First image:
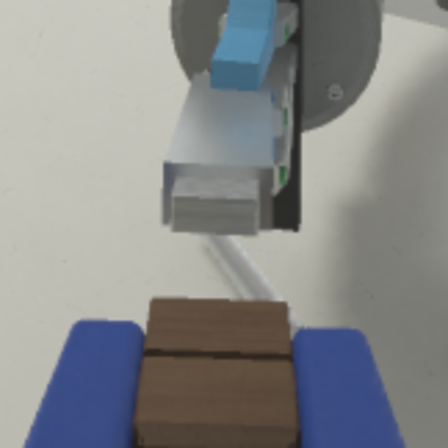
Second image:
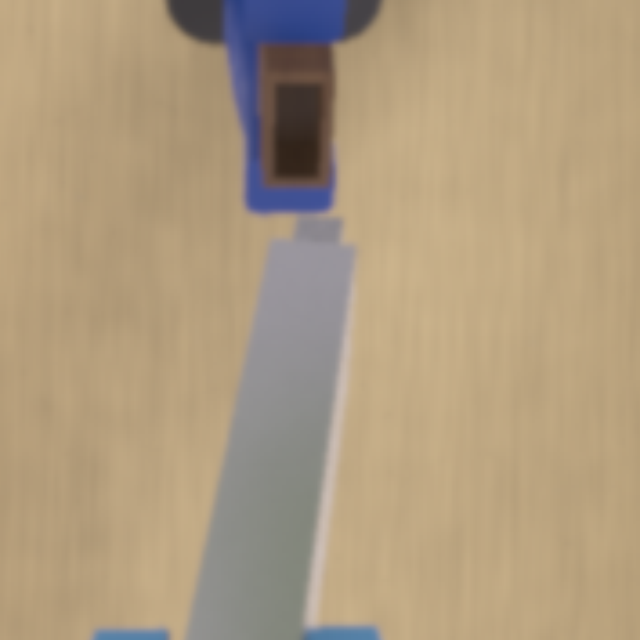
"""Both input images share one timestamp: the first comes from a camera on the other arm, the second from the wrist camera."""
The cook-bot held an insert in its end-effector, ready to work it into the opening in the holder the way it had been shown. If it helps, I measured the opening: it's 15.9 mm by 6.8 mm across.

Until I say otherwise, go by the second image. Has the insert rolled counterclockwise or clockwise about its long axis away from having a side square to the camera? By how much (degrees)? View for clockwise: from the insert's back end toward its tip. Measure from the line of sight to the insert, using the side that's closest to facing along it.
6 degrees counterclockwise
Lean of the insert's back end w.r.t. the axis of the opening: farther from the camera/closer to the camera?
closer
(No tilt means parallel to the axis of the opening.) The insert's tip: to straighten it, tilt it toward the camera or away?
Toward, by 3°.
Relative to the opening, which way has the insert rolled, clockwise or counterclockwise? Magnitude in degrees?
0 degrees
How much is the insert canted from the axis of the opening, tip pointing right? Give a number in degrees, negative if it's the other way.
8
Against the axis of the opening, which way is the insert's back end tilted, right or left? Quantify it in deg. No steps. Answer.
8 degrees left
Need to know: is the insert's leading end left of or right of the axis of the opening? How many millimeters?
1.5 mm right
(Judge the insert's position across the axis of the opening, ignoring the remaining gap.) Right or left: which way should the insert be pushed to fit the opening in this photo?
It should be pushed to the left.
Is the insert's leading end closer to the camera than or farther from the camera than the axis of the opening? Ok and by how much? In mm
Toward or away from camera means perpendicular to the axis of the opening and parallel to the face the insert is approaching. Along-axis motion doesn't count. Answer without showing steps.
1.2 mm farther
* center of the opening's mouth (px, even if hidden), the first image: [218, 337]
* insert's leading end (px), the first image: [214, 216]
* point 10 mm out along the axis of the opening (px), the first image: [219, 292]
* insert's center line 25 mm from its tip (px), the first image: [221, 168]
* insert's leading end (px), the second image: [318, 262]
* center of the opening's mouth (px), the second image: [297, 132]
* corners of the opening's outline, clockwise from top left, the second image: [274, 82], [324, 82], [320, 178], [273, 179]
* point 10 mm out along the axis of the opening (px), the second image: [300, 173]
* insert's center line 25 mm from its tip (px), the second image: [297, 390]
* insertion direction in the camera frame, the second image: [-0.01, -0.71, 0.71]
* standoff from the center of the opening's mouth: 28.0 mm
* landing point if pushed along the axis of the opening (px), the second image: [309, 138]
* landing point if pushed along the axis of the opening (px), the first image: [211, 324]
